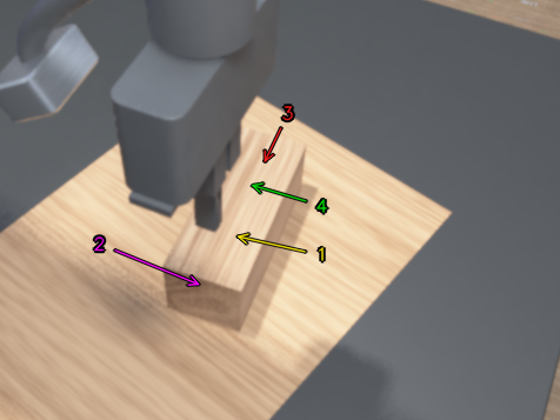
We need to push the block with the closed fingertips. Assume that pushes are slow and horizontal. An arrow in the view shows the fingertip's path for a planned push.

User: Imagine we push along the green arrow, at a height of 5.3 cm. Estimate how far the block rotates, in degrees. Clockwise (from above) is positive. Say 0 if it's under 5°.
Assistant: -20
